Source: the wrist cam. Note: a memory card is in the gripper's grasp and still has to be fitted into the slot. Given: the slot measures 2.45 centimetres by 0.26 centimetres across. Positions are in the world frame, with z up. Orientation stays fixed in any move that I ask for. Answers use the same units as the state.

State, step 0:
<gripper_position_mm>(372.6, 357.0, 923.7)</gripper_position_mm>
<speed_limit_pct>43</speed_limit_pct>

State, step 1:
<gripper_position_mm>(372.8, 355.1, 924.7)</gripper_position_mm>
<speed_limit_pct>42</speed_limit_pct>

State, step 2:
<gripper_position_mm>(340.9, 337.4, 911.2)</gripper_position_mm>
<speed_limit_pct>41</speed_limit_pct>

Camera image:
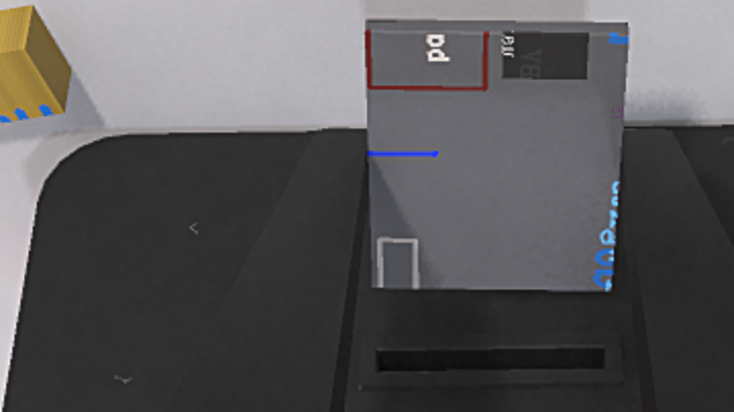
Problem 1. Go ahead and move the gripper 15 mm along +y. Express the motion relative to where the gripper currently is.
(0.0, 15.0, 0.0)
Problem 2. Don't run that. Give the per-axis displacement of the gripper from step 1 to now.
(-31.9, -17.7, -13.5)
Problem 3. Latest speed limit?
41%
